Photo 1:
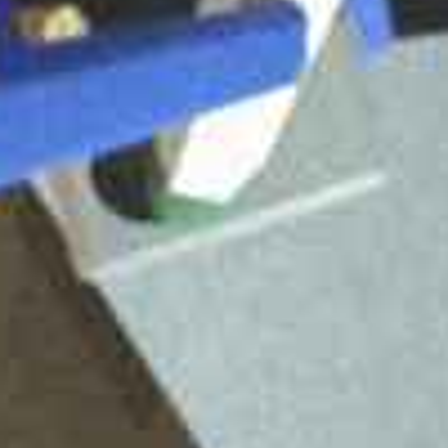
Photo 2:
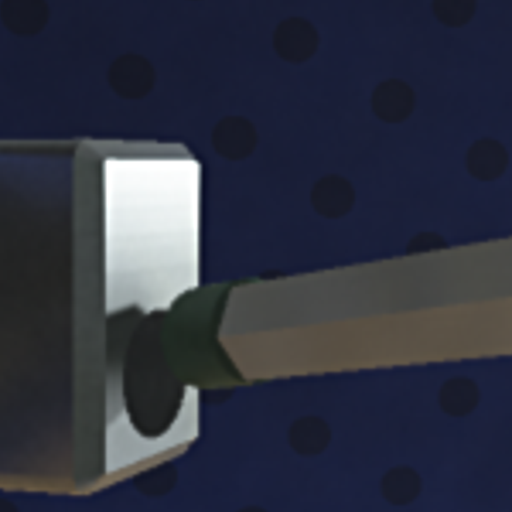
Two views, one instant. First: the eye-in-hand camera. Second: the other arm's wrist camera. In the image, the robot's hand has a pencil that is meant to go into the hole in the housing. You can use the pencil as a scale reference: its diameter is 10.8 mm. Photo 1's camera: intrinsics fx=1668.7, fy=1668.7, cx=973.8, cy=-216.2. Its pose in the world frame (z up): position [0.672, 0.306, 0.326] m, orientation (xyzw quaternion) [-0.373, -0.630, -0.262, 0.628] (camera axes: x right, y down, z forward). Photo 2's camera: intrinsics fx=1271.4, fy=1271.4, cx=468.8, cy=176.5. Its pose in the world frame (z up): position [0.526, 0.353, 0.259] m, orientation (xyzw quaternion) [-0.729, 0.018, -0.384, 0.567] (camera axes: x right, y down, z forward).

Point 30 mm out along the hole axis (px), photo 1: (169, 211)
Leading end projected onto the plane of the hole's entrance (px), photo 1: (196, 178)
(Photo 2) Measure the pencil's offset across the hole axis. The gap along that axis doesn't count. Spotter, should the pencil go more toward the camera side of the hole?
Yes
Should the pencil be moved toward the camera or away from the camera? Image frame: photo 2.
toward the camera
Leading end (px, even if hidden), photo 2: (198, 338)
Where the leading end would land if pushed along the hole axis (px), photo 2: (171, 337)
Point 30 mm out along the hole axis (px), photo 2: (431, 385)
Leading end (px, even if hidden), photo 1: (197, 183)
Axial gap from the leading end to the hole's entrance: 3.2 mm
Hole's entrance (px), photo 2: (157, 373)
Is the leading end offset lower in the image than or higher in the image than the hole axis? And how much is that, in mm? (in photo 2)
Higher, 3.8 mm
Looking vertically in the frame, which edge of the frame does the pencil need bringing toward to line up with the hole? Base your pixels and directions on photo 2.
The bottom edge
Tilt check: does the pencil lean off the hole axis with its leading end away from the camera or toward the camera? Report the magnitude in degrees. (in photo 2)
Away, 26°
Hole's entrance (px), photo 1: (157, 163)
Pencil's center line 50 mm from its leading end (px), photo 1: (265, 9)
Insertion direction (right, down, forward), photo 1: [-0.47, 0.04, 0.88]
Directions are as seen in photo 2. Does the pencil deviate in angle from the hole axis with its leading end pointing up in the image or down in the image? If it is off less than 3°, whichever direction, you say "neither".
Down
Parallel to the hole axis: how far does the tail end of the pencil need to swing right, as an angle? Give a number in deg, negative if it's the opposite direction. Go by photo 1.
-3
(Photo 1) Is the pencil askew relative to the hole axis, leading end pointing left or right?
Left
